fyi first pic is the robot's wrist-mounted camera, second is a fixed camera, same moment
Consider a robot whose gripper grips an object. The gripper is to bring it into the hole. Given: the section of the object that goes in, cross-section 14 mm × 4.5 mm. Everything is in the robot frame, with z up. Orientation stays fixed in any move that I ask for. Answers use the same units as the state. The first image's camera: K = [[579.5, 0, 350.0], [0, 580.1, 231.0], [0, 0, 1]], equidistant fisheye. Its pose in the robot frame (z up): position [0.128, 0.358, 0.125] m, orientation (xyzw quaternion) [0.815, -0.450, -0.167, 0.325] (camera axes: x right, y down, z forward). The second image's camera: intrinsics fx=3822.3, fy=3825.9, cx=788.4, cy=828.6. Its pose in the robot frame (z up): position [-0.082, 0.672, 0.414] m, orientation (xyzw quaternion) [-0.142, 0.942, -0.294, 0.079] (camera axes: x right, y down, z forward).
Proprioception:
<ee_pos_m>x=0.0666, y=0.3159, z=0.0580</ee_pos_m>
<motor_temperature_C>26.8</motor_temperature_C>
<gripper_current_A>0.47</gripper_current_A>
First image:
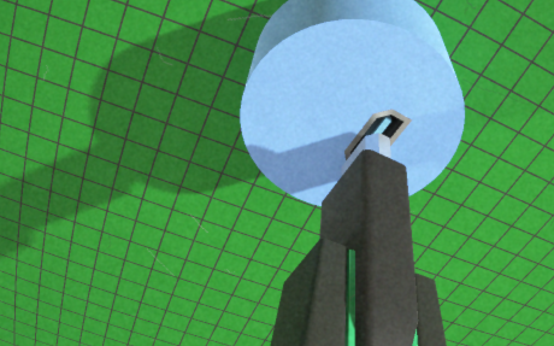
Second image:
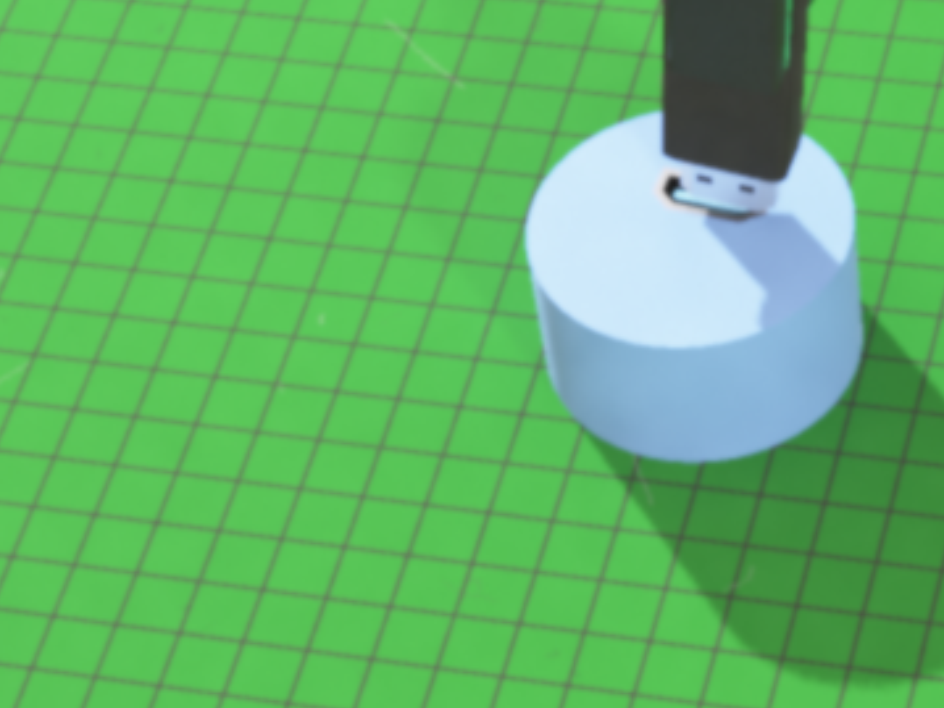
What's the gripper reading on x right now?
0.0666 m
